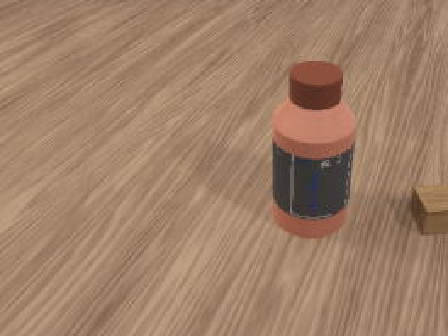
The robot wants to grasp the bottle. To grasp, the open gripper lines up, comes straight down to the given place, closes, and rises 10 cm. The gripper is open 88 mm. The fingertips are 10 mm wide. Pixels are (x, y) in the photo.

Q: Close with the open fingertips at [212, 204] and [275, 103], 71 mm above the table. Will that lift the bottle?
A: No.
